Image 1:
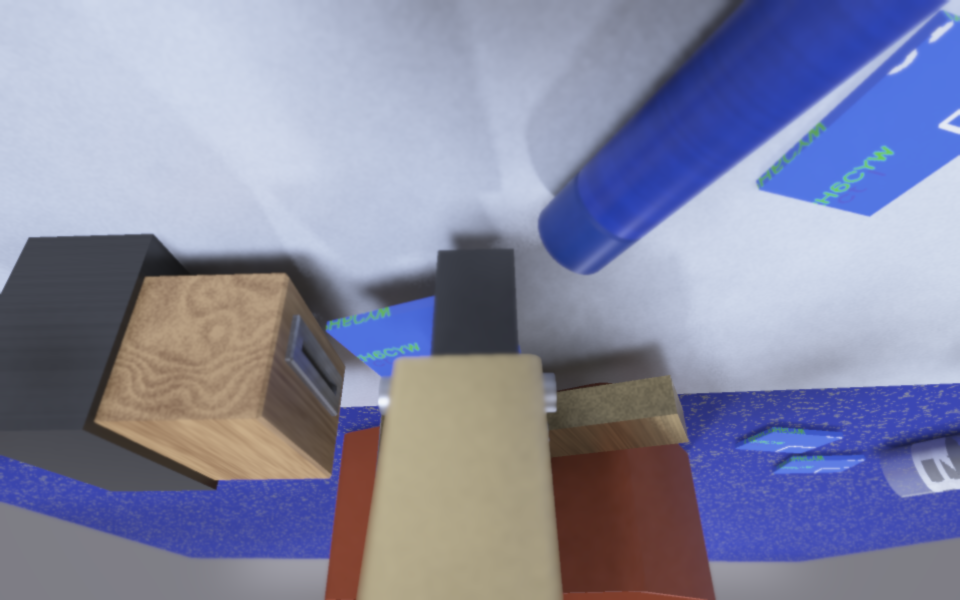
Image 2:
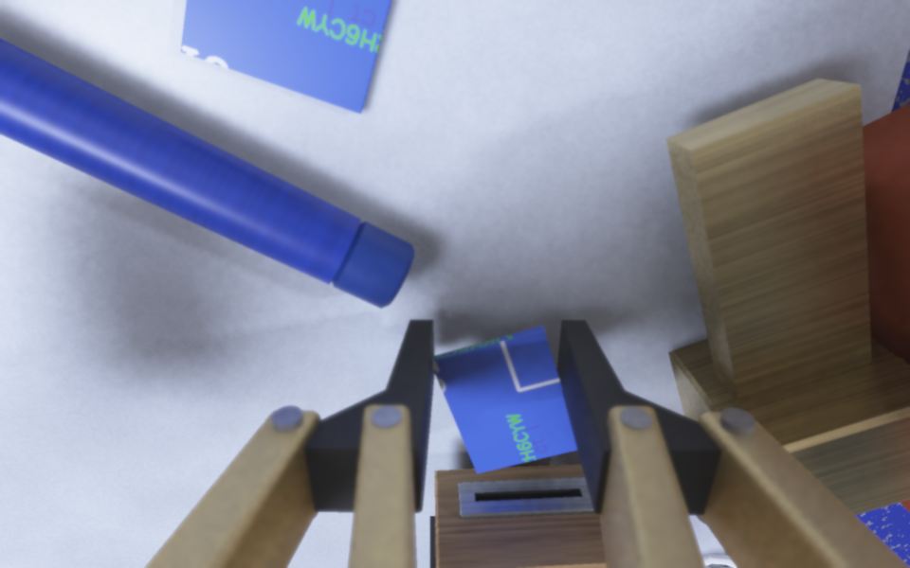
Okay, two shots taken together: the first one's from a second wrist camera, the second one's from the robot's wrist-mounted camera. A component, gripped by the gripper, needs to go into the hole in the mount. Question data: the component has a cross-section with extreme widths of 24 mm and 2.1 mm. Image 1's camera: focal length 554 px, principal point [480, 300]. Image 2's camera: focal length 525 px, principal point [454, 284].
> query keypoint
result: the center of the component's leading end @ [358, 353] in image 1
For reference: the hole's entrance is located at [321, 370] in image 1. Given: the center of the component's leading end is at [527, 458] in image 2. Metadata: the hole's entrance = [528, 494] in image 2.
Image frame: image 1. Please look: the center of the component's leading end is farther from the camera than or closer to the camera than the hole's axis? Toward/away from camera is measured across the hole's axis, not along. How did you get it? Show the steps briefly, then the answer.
Image 1: leading end at [358, 353], hole at [321, 370]
Image 2: leading end at [527, 458], hole at [528, 494]
Let g be the gap along the axis, d the offset away from image 1's camera, and s the offset downward in image 1
s ≈ -3.2 mm
In image 1 it looks 7.5 mm out along the axis: 0.95 g + 0.31 d = 7.5
In image 2 it looks -0.7 mm across the axis (right is positive): 0.8 d + 0.6 s = -0.7
Solving: g = 7.4 mm, d = 1.5 mm
Answer: farther
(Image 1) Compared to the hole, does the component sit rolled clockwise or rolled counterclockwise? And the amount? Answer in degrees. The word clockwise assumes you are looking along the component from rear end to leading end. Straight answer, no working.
clockwise, 4 deg
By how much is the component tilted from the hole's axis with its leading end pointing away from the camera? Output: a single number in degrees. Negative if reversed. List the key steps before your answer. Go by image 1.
If it were straight, the component would be seen about 76° from end-on
It's seen about 60° from end-on
Its rear end leans 76 - 60 = 16° closer to the camera, so its leading end points farther from the camera
Answer: +16
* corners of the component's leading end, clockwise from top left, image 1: [326, 321], [386, 373], [385, 381], [325, 331]
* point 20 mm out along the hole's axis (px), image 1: [416, 368]
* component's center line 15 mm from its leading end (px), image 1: [422, 339]
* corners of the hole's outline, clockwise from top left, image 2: [474, 492], [580, 488], [582, 496], [475, 501]
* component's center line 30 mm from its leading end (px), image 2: [488, 351]
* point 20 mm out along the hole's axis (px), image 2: [533, 426]
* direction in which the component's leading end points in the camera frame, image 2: [0.32, 0.86, 0.40]
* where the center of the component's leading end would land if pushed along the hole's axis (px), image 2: [526, 482]
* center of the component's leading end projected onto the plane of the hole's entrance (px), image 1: [323, 354]
